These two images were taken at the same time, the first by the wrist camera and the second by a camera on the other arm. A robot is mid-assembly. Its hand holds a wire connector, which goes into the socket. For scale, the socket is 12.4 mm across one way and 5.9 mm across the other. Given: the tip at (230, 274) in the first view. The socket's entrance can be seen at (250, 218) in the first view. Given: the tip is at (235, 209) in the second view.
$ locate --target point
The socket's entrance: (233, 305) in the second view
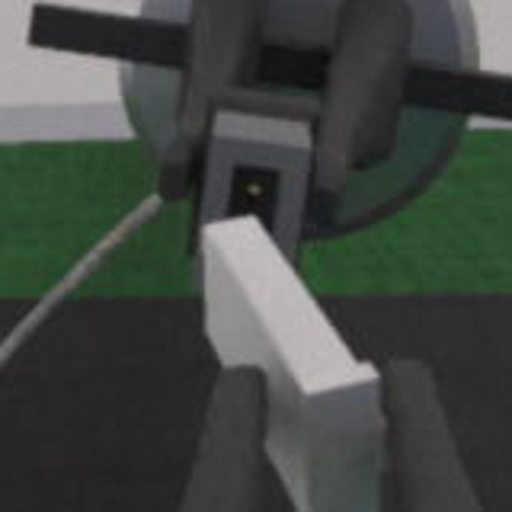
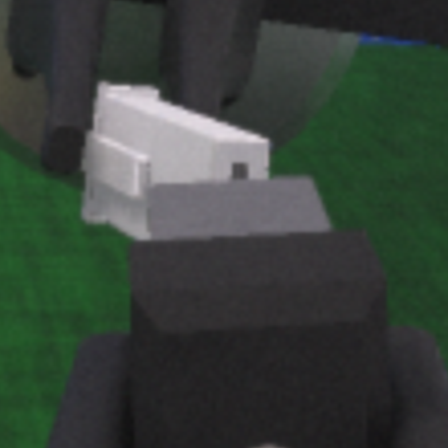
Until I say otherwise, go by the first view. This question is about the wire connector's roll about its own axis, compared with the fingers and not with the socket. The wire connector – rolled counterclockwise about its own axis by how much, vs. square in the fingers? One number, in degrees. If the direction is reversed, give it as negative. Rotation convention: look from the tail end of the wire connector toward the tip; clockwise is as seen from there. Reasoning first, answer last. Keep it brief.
Across its tip, its midline runs from (204, 279) to (256, 268)
Square in the fingers, that would run from (204, 280) to (256, 268)
So it's rolled about 1° clockwise
So: -1
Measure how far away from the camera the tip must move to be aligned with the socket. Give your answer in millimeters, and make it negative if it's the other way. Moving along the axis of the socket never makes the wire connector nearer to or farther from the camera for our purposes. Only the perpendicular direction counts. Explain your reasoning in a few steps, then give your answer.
The first view: tip at (230, 274), socket at (250, 218)
The second view: tip at (235, 209), socket at (233, 305)
Let g be the gap along the axis, d the offset away from the first view's camera, and s the offset to the right in the first view
s ≈ -1.7 mm
In the first view it looks 5.5 mm out along the axis: 0.29 g + 0.96 d + 0.02 s = 5.5
In the second view it looks 7.5 mm out along the axis: 0.4 g - 0.9 d + 0.2 s = 7.5
Solving: g = 19.4 mm, d = -0.1 mm
So: 0.1
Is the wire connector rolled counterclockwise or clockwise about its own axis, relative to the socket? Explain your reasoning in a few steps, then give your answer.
Across its tip, its midline runs from (204, 279) to (256, 268)
Matched to the socket, that would run from (204, 274) to (255, 273)
So it's rolled about 11° counterclockwise
So: counterclockwise
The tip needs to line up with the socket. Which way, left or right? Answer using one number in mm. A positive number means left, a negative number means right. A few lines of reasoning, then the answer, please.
Tip at (230, 274), socket at (250, 218)
Gap along the axis ≈ 19.4 mm
Pushed straight in, it lands at (236, 215)
Its miss has a component of 14.6 px left
Scale that way ≈ 8.48 px/mm
Offset = 14.6 / 8.48 = 1.7 mm
So: -1.7
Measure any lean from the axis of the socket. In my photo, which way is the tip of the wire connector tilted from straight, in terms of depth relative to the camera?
Toward the camera
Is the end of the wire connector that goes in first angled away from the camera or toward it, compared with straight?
toward
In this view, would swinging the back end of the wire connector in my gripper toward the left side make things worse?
No
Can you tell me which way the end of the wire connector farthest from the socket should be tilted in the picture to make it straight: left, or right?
Left
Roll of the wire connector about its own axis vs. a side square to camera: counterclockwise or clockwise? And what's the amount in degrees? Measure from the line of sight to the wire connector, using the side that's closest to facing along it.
26° clockwise
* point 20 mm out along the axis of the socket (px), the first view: (247, 279)
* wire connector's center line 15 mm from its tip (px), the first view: (279, 356)
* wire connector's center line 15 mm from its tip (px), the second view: (170, 177)
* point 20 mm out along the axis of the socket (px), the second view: (215, 208)
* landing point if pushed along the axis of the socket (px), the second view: (257, 303)
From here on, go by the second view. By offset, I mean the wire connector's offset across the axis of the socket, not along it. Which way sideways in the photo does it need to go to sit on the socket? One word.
left
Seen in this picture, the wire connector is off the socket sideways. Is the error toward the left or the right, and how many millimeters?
Toward the right, 1.7 mm
